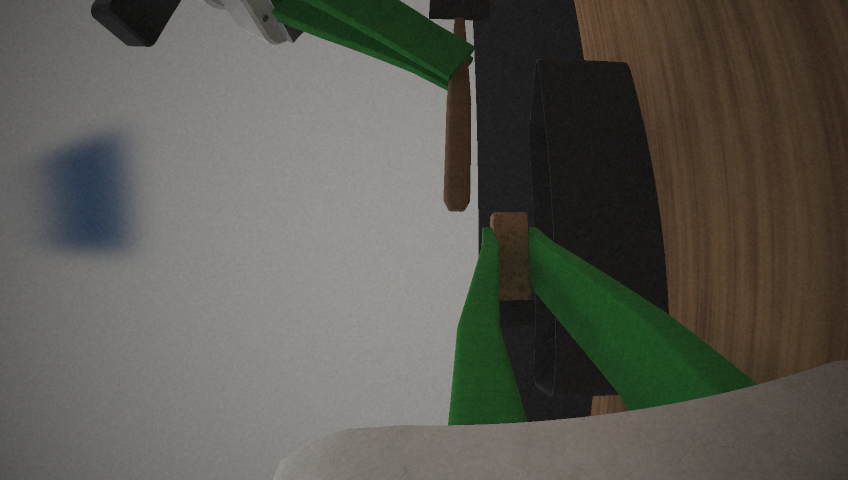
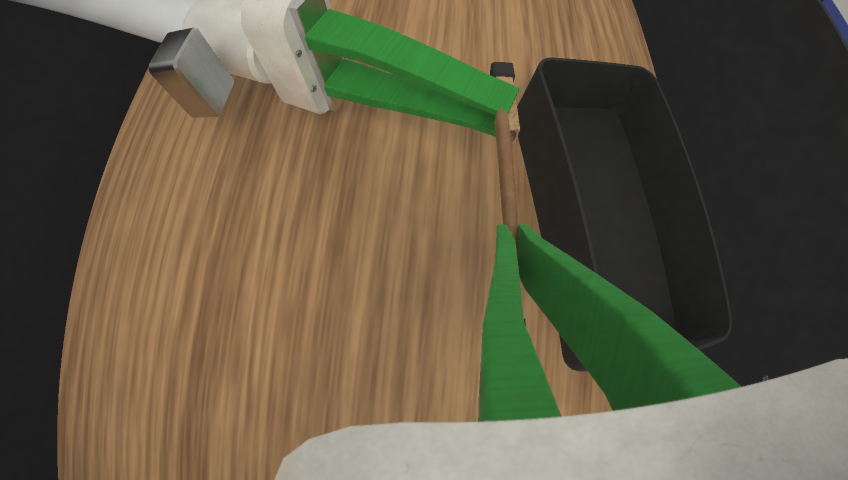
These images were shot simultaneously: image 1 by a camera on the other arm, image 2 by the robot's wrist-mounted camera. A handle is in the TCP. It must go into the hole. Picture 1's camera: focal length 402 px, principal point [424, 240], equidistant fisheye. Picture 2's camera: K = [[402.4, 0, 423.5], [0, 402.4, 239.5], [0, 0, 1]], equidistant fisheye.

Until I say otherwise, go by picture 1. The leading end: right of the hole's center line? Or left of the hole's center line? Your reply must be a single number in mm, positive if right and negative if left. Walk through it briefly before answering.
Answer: Leading end at [456, 210], hole at [508, 214]
Gap along the axis ≈ 0.3 mm
Pushed straight in, it lands at [456, 211]
Its miss has a component of 51.7 px left
Scale that way ≈ 2.41 px/mm
Offset = 51.7 / 2.41 = 21.5 mm
Final answer: -21.5

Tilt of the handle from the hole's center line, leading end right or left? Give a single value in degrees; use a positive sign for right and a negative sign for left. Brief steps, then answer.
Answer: Leading end at [456, 210]
50 mm back along its center line: [458, 100]
If it were straight, that would be at [453, 100]
The difference has a component of 5.6 px right
At about 2.27 px/mm, that's 5.6 / 2.27 = 2.5 mm
Its rear end leans asin(2.5 / 50) = 3° that way, so its leading end points left
Final answer: -3

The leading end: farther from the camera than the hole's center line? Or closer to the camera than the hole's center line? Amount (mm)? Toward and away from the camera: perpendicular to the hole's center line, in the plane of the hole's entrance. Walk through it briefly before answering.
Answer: Picture 1: leading end at [456, 210], hole at [508, 214]
Picture 2: leading end at [500, 112], hole at [508, 136]
Let g be the gap along the axis, d the offset away from picture 1's camera, and s the offset to the right in picture 1
s ≈ -21.4 mm
In picture 1 it looks 2.6 mm out along the axis: 0.98 g - 0.2 d - 0.01 s = 2.6
In picture 2 it looks -2.6 mm across the axis (right is positive): 0.95 d - 0.31 s = -2.6
Solving: g = 0.5 mm, d = -9.7 mm
Final answer: 9.7 mm closer
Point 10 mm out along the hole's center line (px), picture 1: [507, 192]
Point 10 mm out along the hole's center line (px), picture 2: [510, 152]
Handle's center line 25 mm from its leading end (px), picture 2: [505, 158]
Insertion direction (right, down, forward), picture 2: [0.00, -0.95, 0.31]
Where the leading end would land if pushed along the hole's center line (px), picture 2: [500, 111]

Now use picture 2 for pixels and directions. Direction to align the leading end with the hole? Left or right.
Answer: Right

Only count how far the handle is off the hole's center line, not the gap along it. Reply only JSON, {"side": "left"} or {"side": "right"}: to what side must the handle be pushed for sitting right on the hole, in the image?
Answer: {"side": "right"}
